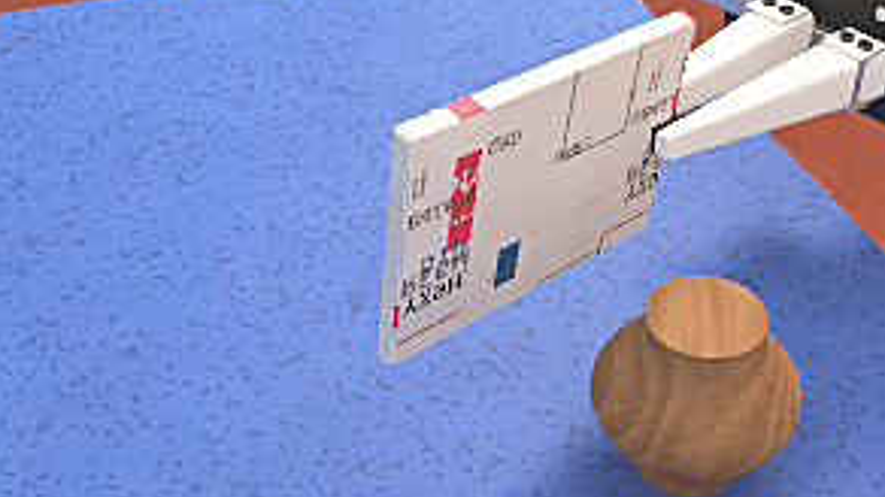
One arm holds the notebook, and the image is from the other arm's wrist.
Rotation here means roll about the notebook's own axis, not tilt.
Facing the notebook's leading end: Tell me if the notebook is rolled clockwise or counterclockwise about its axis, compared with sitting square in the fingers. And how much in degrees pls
7 degrees clockwise
